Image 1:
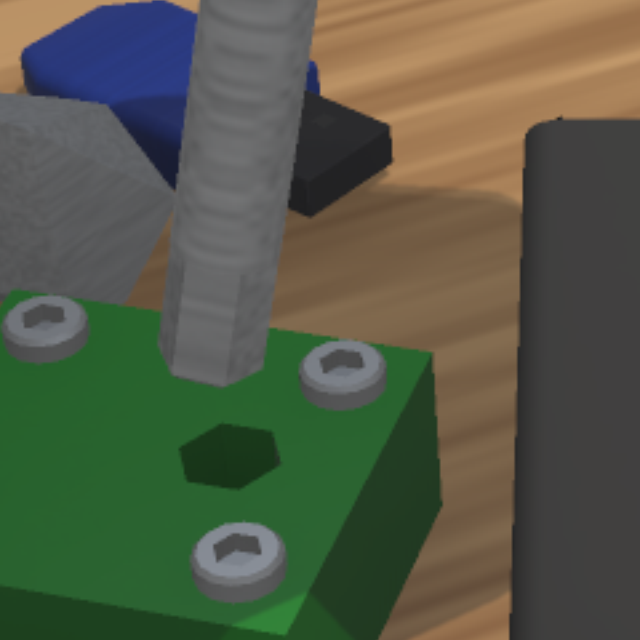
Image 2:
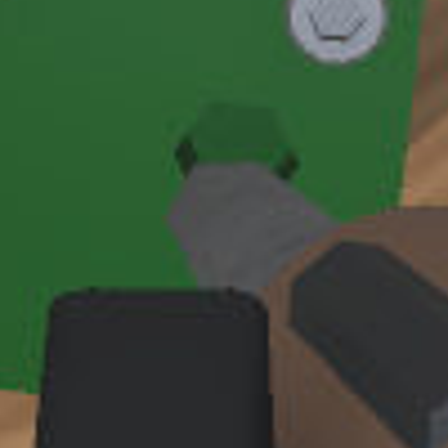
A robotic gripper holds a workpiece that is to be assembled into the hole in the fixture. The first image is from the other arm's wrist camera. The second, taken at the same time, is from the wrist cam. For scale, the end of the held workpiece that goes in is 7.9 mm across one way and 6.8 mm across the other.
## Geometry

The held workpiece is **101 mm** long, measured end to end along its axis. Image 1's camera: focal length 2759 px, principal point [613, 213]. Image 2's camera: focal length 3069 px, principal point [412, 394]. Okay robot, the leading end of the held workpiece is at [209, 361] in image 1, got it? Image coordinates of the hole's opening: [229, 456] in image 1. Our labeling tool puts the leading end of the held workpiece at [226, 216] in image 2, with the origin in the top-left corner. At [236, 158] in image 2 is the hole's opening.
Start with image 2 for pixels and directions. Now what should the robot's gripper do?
Swing the workpiece's back end 11° left and 6° toward the bottom of the picture, pivoting on its leading end. Turn it 7° clockwise, as seen from its back end. Move the workpiece 0.14 cm toward the top of the picture. Then push it straight in.
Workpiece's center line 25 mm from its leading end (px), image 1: [250, 59]
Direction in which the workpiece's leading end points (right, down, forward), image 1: [-0.18, 0.85, 0.49]
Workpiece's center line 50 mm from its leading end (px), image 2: [376, 359]
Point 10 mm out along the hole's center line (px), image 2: [229, 195]
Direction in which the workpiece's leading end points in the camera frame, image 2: [-0.20, -0.19, 0.96]
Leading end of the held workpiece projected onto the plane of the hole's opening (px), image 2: [233, 179]
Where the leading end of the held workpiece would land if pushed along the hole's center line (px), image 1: [222, 467]
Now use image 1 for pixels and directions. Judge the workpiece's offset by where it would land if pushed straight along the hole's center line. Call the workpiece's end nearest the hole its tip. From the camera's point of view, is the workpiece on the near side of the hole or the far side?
The near side.
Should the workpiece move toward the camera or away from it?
away
